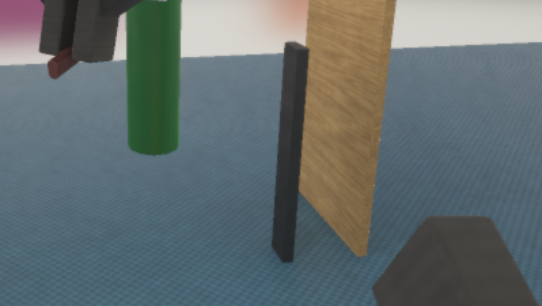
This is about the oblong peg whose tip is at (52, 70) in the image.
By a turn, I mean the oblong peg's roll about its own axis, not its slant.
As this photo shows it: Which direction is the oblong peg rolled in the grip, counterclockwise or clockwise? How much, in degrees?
2 deg counterclockwise
